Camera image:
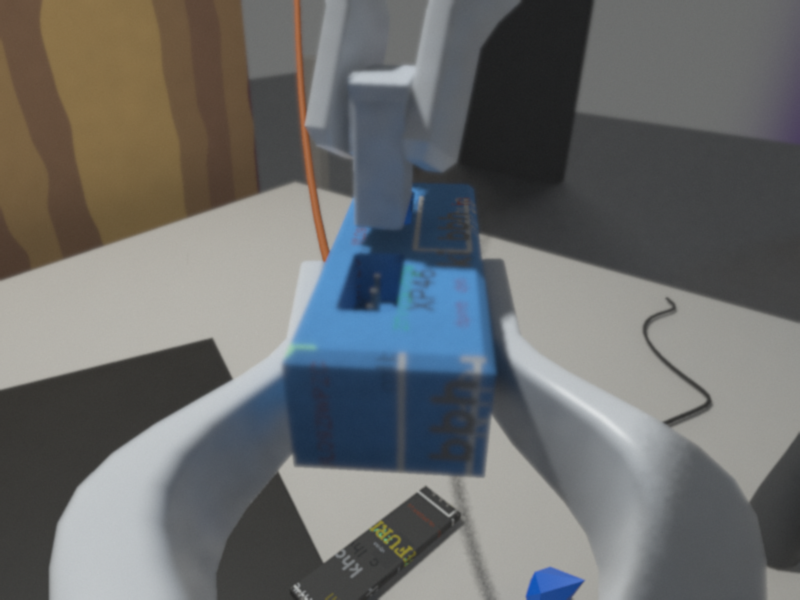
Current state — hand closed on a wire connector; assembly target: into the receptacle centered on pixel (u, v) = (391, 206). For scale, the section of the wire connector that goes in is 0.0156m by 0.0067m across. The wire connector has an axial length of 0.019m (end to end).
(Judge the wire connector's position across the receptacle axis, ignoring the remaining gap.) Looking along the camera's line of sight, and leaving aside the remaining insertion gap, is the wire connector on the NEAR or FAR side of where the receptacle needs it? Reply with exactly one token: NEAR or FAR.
NEAR

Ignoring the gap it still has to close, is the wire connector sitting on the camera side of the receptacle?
Yes

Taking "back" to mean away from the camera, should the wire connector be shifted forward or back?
back

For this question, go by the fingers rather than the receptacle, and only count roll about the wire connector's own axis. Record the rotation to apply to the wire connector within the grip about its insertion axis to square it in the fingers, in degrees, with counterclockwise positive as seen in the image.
-19°

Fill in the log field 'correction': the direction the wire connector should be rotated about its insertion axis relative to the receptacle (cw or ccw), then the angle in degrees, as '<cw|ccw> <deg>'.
ccw 2

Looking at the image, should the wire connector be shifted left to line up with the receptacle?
No

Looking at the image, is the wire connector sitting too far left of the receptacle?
Yes
